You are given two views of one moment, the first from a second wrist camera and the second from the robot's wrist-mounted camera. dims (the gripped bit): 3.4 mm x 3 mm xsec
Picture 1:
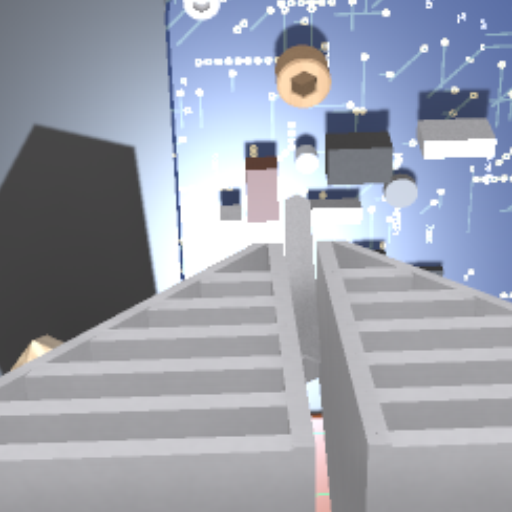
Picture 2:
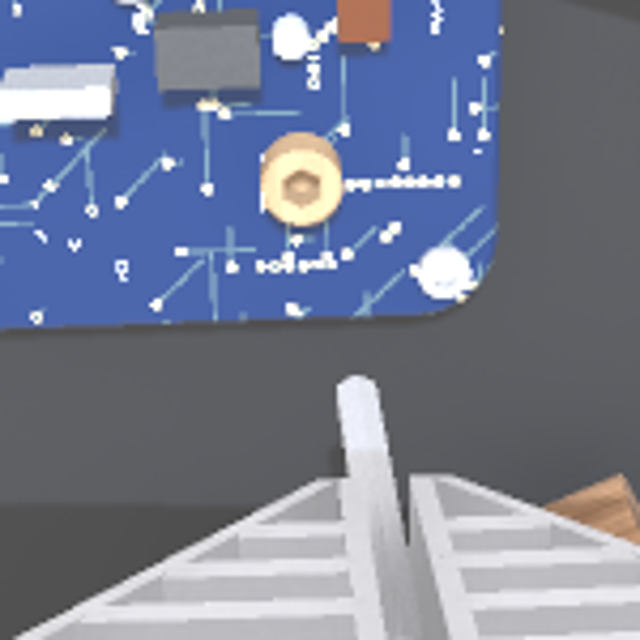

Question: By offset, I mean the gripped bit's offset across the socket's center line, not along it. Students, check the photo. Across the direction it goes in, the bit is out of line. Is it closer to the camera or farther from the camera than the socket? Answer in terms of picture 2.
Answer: Farther

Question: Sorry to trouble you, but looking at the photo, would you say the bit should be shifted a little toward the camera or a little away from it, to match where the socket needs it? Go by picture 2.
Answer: toward

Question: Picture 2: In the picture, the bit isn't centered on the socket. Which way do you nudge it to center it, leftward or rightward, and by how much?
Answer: Leftward, 3.3 mm

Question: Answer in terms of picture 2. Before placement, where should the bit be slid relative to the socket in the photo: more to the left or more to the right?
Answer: It should be slid more to the left.

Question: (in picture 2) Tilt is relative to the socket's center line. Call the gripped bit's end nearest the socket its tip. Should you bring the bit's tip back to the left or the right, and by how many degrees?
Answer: The right, 2.2°

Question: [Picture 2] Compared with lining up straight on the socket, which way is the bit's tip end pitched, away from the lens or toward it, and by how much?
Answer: Toward the lens, 2.3°

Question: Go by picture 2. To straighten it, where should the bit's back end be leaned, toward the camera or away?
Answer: It should be leaned toward the camera.

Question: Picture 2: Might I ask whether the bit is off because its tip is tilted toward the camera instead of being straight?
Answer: Yes
